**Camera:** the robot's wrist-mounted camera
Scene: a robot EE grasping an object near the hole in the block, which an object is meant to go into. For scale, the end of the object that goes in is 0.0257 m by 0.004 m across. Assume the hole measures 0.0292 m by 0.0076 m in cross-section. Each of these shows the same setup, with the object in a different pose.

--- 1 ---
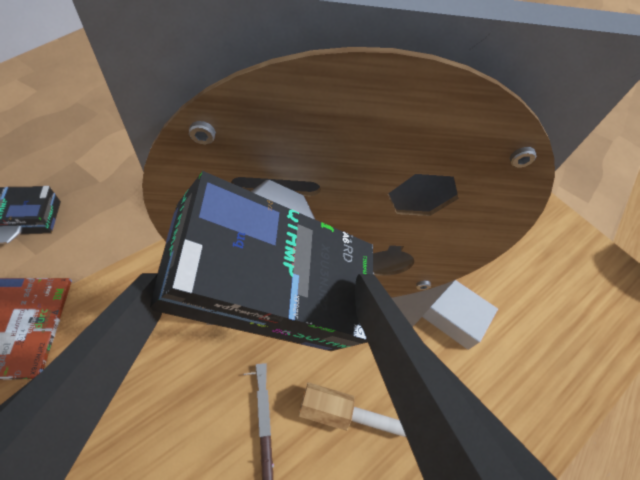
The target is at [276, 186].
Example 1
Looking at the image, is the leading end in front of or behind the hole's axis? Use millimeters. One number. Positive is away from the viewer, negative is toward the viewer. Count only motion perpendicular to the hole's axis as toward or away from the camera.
-1.2
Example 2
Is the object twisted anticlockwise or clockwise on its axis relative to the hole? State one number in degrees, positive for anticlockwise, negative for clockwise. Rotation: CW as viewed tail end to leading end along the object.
-31
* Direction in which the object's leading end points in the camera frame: [0.05, -0.87, 0.48]

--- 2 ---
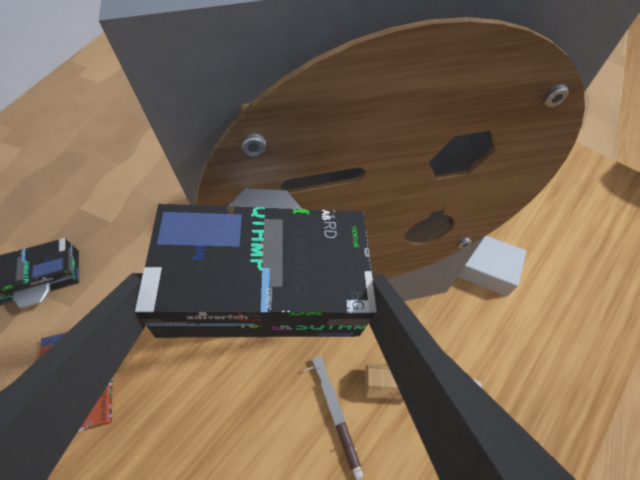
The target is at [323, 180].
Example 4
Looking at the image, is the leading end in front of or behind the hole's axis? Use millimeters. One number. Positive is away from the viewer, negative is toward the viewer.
-3.0
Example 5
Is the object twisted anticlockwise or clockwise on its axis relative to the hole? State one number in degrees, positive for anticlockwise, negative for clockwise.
-8
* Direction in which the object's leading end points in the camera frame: [-0.05, -0.85, 0.52]

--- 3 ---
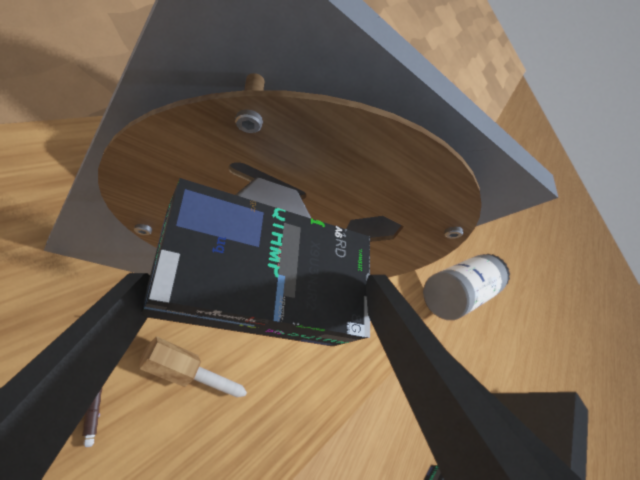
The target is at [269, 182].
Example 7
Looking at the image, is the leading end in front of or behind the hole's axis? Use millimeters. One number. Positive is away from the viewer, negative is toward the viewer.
-4.6
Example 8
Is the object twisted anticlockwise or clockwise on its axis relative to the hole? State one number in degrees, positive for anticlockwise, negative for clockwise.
11
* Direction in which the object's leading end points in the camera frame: [0.05, -0.90, 0.43]

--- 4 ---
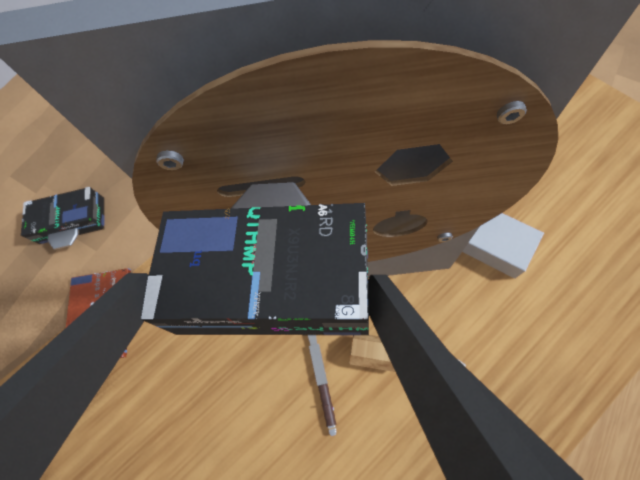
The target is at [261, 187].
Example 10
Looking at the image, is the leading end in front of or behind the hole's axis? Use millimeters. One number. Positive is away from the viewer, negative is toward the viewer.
-4.1
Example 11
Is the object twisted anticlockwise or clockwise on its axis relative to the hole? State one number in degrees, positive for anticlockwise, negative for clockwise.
2
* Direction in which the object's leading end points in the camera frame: [0.03, -0.91, 0.42]

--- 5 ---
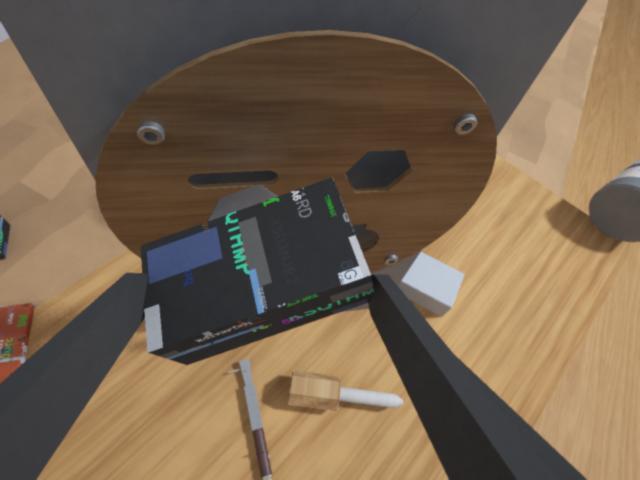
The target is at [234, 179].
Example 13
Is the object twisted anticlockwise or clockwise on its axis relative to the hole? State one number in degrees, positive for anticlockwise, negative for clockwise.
17
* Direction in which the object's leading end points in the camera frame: [-0.28, -0.83, 0.48]

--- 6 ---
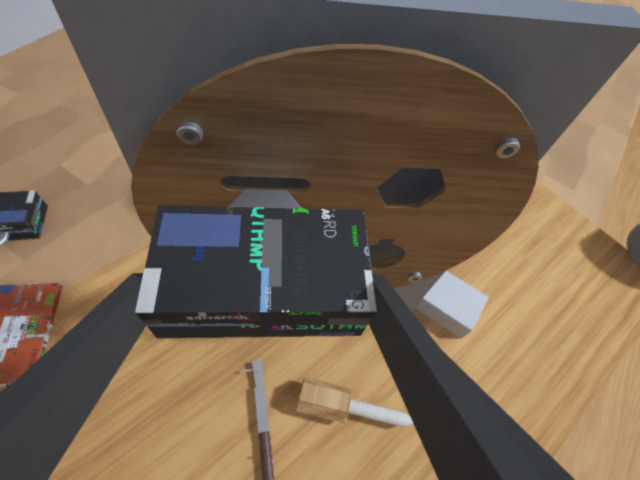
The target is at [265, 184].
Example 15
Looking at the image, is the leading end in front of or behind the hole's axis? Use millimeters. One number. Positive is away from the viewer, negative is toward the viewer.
0.0
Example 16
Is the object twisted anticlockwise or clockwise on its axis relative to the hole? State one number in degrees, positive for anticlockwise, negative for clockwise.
0
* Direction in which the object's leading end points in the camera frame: [-0.05, -0.85, 0.52]
